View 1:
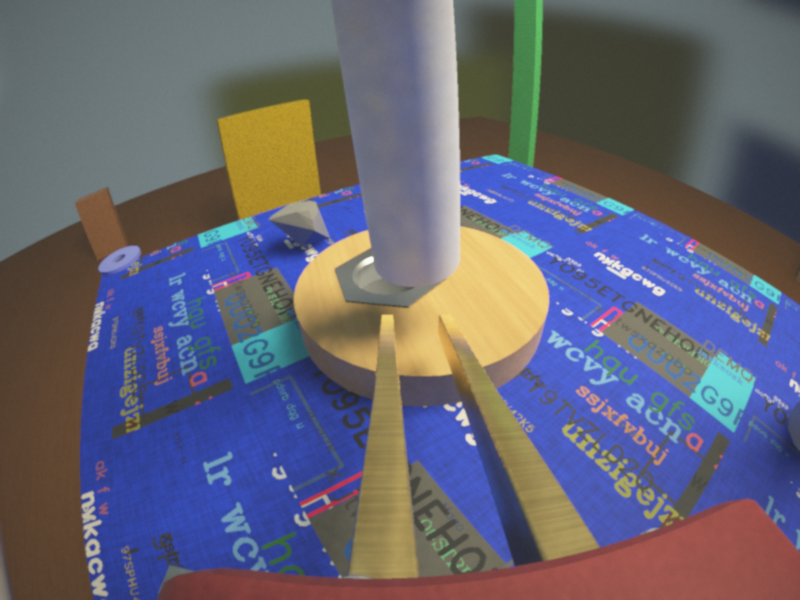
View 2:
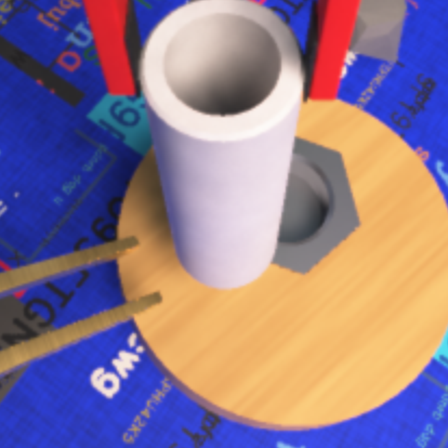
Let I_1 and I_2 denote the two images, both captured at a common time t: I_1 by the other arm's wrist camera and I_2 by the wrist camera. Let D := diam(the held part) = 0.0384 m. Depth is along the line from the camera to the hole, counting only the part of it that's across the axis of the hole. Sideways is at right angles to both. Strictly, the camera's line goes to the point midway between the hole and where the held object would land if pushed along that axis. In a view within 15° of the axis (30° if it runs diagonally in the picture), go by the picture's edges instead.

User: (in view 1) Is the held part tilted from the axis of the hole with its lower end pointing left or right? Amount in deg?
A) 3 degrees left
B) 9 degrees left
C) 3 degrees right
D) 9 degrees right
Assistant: C
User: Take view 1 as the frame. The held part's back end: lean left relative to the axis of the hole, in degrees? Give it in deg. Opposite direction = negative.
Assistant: 3
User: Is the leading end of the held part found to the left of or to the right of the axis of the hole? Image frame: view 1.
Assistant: right
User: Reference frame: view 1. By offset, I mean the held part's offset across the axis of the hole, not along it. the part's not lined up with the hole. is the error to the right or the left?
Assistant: to the right
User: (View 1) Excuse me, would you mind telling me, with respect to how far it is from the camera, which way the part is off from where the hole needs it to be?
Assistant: Too near the camera
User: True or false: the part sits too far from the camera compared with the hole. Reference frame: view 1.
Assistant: False
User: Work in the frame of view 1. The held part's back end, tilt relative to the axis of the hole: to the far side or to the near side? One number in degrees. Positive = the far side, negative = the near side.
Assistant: -6
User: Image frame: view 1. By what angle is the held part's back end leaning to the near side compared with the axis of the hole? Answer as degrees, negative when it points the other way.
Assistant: 6
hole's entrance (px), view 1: (388, 272)
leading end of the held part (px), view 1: (416, 258)
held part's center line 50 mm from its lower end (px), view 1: (407, 152)
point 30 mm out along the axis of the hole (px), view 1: (385, 226)
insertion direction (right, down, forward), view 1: [0.04, 0.79, 0.61]
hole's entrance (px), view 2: (286, 197)
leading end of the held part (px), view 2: (225, 238)
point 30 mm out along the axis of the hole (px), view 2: (300, 172)
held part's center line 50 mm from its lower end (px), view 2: (224, 190)
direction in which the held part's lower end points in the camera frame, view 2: [0.00, 0.43, 0.90]
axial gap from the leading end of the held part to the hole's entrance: 32.7 mm
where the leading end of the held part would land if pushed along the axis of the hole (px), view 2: (215, 261)
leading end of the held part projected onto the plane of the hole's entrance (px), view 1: (417, 314)
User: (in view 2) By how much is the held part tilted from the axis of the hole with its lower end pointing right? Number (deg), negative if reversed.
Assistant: 7
